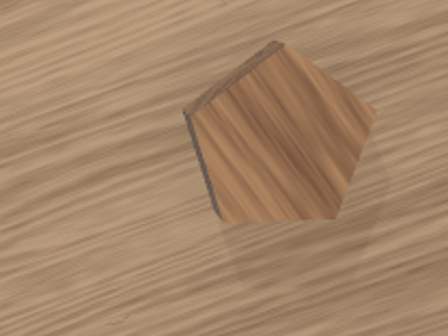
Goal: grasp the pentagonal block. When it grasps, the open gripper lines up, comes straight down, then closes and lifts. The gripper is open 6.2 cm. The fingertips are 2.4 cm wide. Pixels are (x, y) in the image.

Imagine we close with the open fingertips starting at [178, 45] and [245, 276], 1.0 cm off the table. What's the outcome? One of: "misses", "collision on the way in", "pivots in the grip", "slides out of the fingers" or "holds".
holds
